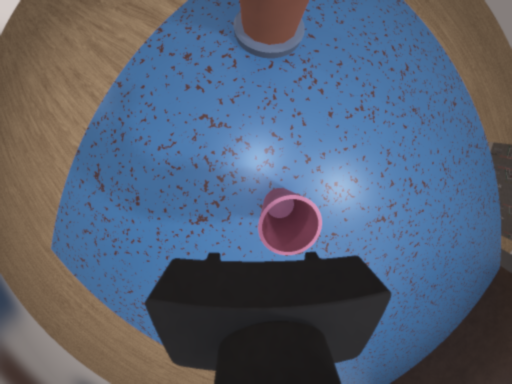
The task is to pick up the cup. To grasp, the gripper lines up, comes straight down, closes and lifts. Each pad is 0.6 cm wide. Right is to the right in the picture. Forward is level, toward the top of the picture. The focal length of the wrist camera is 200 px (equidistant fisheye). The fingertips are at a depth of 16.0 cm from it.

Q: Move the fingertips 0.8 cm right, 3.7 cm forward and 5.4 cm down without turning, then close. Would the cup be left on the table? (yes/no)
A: yes

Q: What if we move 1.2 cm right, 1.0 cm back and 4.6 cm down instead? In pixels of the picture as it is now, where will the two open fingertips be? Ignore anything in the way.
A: (238, 243) and (304, 242)

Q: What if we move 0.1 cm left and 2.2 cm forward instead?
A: (217, 233) and (305, 233)

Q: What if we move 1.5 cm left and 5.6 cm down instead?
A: (214, 230) and (278, 231)

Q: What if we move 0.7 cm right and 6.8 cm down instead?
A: (235, 226) and (296, 226)
